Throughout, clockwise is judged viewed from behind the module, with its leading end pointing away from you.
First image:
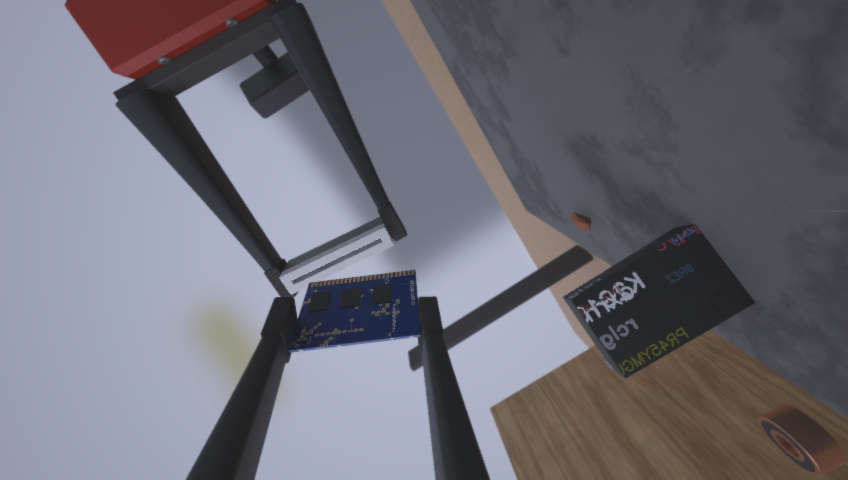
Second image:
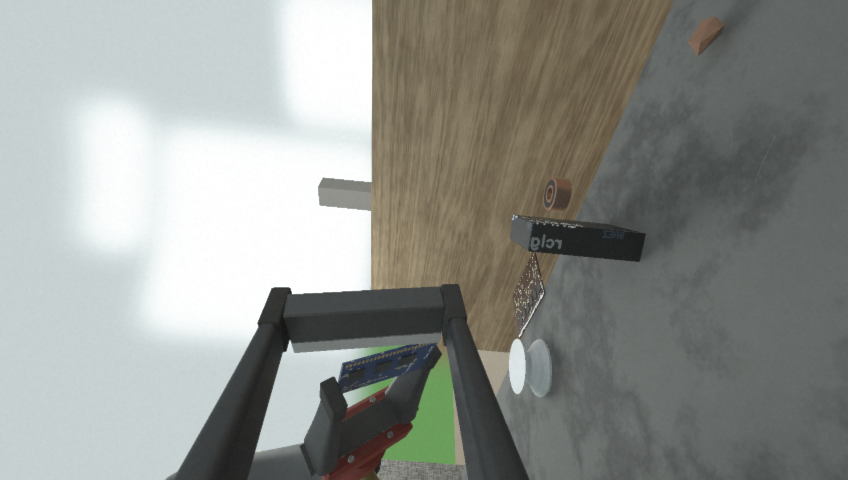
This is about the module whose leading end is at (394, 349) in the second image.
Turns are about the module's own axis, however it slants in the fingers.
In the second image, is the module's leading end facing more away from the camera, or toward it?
Toward

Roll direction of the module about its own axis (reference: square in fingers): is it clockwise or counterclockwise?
Counterclockwise

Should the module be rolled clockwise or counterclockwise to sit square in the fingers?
Clockwise
